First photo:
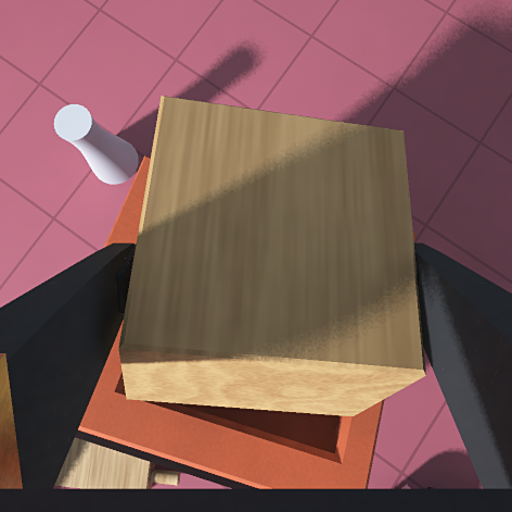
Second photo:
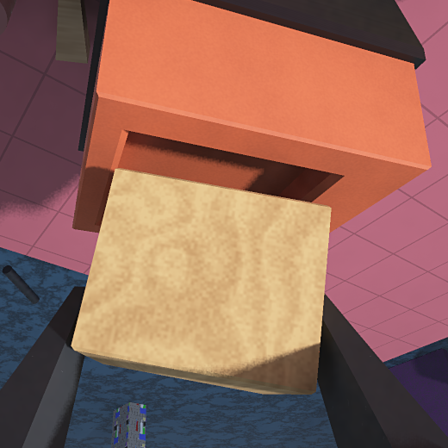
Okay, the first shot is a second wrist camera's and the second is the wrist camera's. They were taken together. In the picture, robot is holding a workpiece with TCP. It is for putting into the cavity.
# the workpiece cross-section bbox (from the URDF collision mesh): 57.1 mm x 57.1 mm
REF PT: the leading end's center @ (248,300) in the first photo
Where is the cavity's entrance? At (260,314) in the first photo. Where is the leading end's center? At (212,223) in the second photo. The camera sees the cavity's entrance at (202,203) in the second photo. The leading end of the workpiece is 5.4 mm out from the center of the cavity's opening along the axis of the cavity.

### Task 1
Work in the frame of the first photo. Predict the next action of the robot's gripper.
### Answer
Tilt the workpiece's back end 7° to the left and 4° toward the viewer, pivoting on its leading end. Turn it 13° clockwise, as seen from its back end. Shift the workpiece 3.6 mm to the right and 2.2 mm toward the viewer. Then slide it straight in.
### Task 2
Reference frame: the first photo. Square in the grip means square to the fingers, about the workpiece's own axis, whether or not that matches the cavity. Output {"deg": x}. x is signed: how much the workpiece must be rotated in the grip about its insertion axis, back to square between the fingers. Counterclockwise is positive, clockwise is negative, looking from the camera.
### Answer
{"deg": 2}
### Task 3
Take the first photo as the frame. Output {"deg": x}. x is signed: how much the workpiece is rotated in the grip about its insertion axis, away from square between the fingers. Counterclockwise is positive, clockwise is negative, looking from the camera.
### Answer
{"deg": -2}
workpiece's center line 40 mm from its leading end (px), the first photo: (276,237)
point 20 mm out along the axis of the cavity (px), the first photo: (263,293)
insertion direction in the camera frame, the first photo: [-0.05, 0.44, 0.90]
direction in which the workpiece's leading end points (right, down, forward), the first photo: [-0.18, 0.48, 0.86]
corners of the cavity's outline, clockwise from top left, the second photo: (128,135), (334,177), (249,247), (100,223)
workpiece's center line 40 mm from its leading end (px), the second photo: (190,349)
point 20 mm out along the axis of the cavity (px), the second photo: (200,263)
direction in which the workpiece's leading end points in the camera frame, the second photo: [0.18, -0.93, 0.31]
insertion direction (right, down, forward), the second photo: [0.05, -0.93, 0.38]
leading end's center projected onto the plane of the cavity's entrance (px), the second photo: (212,207)
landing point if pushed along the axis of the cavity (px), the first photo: (248,305)
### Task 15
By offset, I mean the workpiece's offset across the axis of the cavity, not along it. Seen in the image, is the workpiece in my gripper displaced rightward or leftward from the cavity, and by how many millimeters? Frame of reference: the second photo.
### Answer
Rightward, 3.3 mm
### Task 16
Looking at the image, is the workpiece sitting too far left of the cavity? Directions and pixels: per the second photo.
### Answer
No
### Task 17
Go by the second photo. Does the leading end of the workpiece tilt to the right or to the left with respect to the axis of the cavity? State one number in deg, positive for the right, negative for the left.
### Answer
7
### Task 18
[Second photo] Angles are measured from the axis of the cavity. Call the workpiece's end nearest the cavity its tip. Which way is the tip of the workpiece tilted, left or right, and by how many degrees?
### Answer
Right, 7 degrees
